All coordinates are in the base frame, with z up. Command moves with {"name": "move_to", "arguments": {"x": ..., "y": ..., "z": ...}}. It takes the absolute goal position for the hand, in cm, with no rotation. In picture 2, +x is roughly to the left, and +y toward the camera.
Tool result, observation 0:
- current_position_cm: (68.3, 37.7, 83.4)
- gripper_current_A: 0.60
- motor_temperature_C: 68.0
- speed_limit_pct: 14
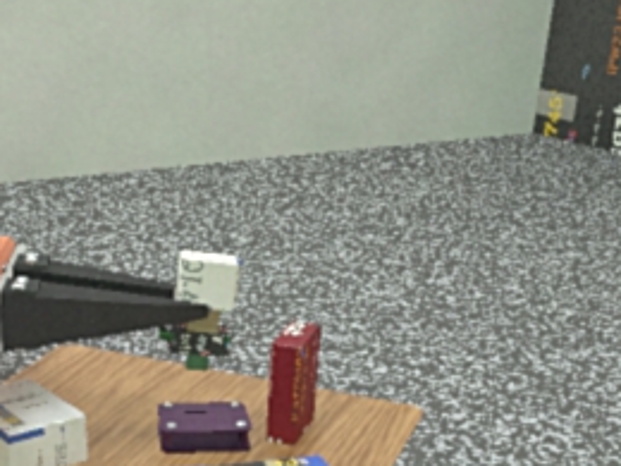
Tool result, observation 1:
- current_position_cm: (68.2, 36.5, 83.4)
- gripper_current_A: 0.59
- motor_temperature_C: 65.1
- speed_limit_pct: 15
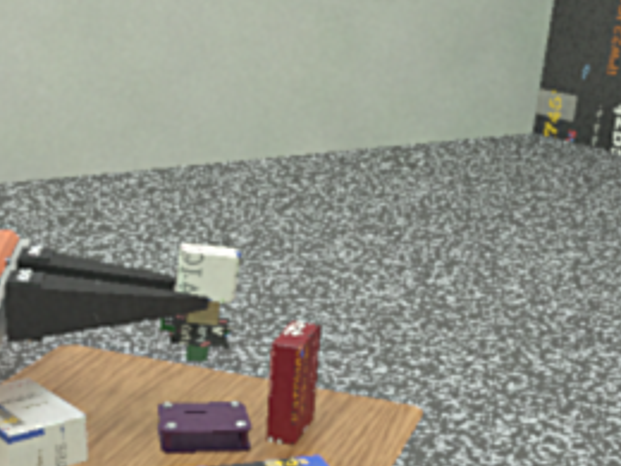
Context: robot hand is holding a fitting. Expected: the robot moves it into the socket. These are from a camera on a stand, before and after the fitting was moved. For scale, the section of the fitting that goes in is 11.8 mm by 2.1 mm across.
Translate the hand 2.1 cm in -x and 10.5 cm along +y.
{"name": "move_to", "arguments": {"x": 66.1, "y": 47.0, "z": 83.4}}
